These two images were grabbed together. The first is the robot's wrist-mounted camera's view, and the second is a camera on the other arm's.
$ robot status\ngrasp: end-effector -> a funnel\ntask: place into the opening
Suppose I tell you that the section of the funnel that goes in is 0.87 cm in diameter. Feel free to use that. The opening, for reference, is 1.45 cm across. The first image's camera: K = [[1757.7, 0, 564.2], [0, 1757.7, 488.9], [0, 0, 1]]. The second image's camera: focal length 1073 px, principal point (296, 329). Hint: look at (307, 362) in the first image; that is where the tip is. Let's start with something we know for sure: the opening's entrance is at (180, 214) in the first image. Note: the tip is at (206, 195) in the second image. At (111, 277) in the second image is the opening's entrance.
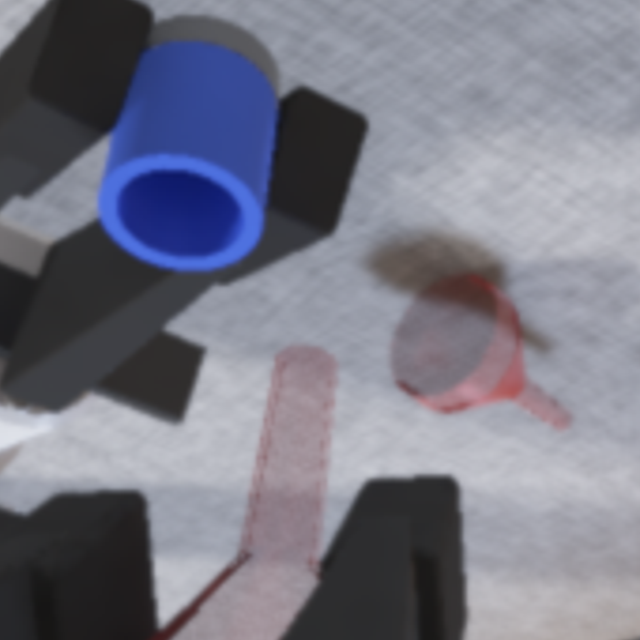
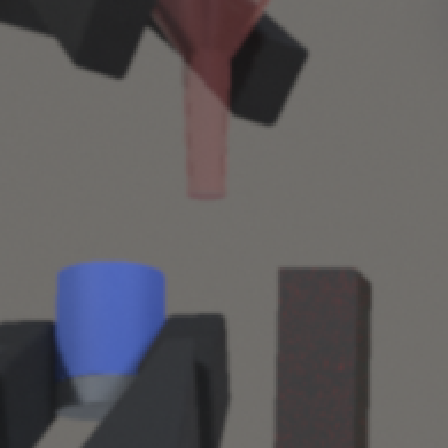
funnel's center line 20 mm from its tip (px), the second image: (206, 88)
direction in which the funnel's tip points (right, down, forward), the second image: [0.02, 0.99, -0.13]
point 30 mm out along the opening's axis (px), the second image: (112, 118)
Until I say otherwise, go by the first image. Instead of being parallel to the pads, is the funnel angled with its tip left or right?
right
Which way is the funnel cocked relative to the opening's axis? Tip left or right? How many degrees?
1.3° right
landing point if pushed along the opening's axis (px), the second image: (208, 277)
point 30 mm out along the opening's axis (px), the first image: (144, 421)
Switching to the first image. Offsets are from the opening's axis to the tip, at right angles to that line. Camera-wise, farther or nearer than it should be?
Farther
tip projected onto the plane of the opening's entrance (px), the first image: (318, 261)
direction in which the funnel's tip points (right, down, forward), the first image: [0.05, -0.87, 0.49]
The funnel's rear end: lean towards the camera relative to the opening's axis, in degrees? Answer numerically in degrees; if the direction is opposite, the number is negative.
-6.5
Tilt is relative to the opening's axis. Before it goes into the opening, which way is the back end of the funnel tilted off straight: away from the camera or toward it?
The back end is tilted 6.5° away from the camera.
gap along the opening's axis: 15 mm
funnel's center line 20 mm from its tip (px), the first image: (285, 516)
